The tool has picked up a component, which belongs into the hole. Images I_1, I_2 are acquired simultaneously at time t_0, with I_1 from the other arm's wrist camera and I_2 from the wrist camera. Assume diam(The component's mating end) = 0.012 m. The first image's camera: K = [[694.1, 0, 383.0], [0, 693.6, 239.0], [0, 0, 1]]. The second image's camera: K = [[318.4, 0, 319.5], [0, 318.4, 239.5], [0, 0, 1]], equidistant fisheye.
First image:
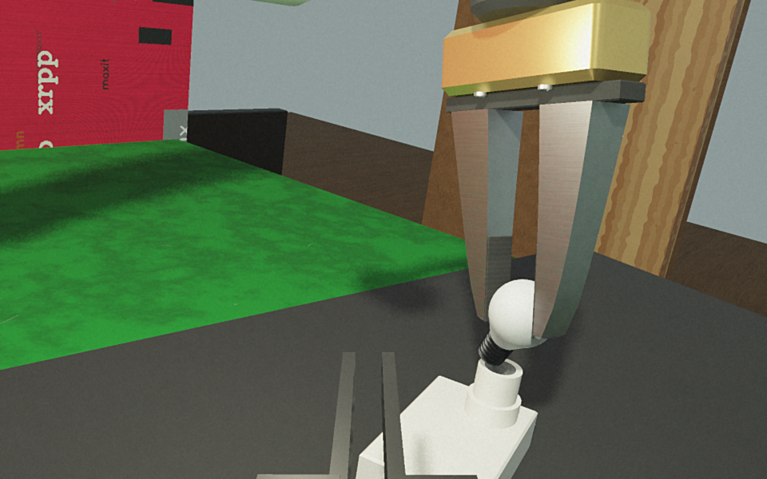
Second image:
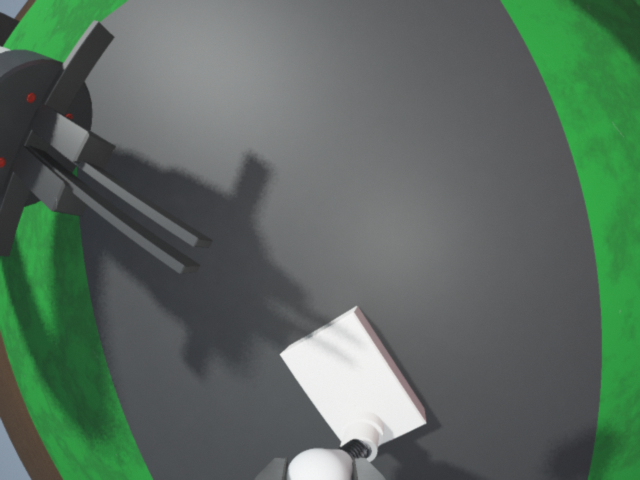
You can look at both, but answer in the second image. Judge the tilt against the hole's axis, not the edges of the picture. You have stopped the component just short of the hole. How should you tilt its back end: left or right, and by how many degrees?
Right, 29°
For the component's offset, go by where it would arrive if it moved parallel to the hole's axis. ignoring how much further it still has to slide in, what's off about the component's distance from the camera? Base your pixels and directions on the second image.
it's too close
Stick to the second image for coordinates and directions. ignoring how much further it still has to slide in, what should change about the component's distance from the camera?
make it farther
